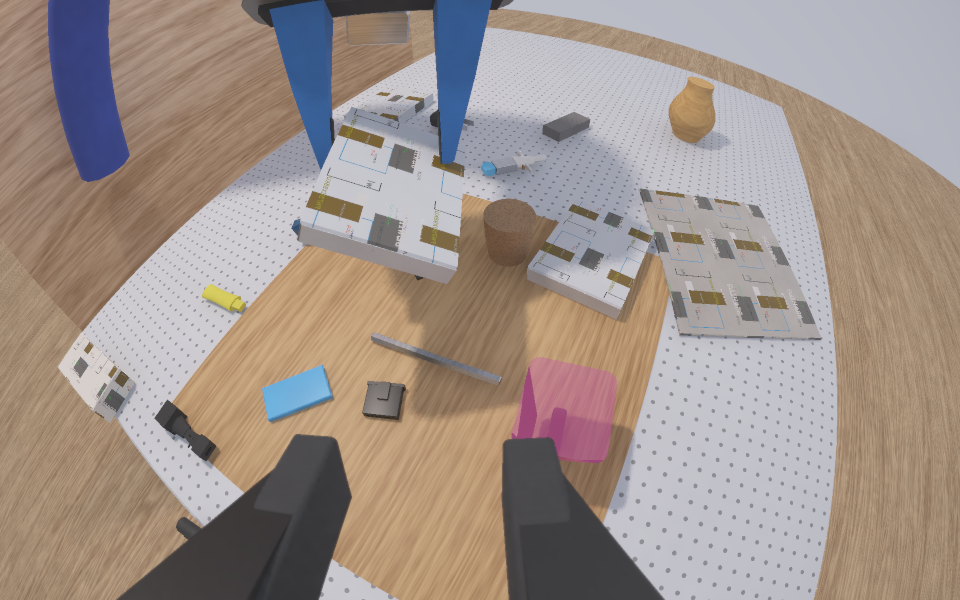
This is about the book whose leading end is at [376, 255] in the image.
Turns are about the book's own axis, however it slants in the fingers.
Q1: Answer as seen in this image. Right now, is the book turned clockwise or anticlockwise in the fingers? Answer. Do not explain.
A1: Clockwise
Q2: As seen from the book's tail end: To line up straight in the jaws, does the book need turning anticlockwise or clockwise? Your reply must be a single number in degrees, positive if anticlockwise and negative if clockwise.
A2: -22
